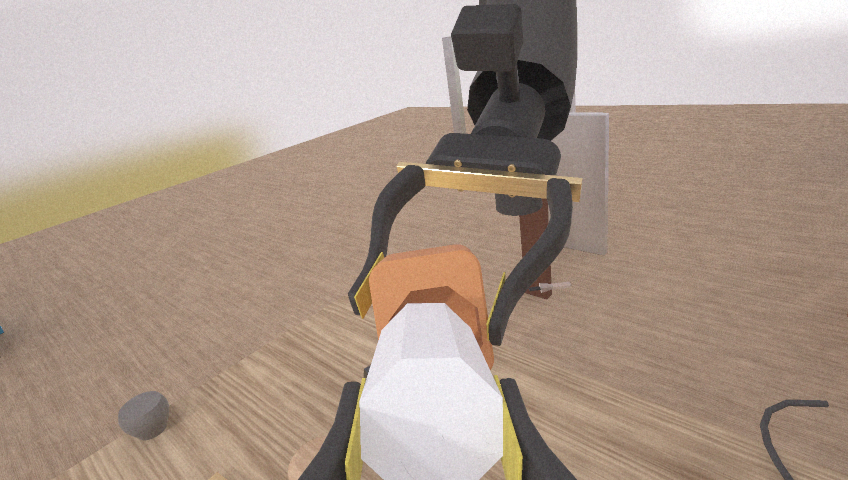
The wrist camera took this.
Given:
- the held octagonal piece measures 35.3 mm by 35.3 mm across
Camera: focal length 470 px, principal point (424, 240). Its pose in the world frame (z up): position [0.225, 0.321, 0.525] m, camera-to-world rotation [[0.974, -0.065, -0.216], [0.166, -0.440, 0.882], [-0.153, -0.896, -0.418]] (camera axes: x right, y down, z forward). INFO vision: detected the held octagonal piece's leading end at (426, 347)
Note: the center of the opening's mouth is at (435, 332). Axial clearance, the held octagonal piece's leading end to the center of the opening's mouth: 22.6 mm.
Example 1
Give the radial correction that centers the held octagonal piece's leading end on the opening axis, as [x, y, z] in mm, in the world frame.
[3.6, 0.5, -0.6]

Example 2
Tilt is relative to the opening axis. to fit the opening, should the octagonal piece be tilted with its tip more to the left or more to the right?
right

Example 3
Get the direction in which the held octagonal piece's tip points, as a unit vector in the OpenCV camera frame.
[-0.01, -0.06, 1.00]

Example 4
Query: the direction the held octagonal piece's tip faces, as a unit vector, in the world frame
[-0.22, 0.90, -0.36]

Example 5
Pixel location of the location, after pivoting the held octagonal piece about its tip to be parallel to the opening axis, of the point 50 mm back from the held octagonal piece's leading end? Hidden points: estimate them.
(423, 396)

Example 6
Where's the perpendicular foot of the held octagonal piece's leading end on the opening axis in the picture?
(435, 347)

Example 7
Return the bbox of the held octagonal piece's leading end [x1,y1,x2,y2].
[381, 302, 471, 390]

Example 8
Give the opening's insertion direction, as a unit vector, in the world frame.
[-0.19, 0.91, -0.36]

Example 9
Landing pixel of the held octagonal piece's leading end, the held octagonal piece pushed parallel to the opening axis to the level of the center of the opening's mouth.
(427, 332)

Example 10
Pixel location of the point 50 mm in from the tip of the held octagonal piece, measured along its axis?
(429, 396)

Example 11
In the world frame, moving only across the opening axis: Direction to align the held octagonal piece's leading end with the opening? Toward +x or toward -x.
+x

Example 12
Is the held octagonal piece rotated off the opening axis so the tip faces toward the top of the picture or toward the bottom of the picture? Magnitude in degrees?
Down, 0.3 degrees
